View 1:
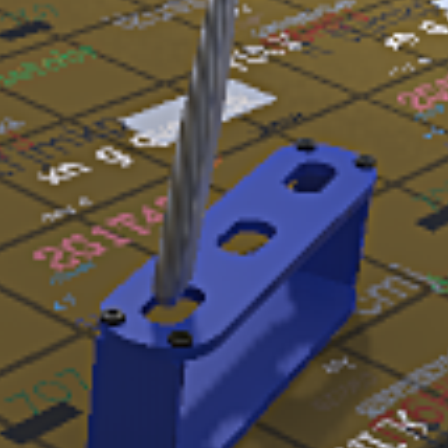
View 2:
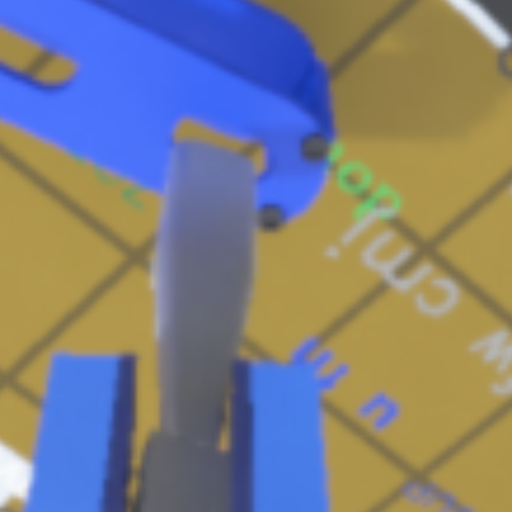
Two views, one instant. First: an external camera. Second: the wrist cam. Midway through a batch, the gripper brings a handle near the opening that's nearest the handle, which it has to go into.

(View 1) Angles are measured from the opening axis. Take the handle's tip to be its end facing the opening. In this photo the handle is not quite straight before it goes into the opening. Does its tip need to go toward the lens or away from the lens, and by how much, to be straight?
Away from the lens, 2°
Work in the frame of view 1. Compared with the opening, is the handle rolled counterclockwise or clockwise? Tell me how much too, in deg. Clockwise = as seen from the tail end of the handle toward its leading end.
10° counterclockwise
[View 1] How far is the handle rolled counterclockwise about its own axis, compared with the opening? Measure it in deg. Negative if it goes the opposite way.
10
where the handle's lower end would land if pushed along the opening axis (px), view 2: (214,154)
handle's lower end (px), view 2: (213,155)
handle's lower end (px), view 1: (169,298)
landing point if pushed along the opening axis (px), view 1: (169,299)
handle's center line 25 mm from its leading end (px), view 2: (208,219)
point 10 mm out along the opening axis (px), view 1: (177,263)
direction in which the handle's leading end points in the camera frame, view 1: [-0.18, 0.82, 0.54]
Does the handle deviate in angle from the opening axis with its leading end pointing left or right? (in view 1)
left
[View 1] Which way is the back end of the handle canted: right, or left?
It's canted right.
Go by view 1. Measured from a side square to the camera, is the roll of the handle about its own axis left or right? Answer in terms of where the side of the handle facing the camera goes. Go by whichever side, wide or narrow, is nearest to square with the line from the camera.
left
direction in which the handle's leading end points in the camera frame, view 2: [0.01, -0.39, 0.92]
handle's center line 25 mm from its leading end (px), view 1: (188,195)
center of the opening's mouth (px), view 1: (173,303)
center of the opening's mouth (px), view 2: (223,150)
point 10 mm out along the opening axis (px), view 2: (222,178)
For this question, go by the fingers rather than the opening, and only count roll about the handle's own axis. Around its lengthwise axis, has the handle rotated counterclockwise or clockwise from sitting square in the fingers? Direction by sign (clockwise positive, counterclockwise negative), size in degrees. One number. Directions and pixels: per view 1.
16
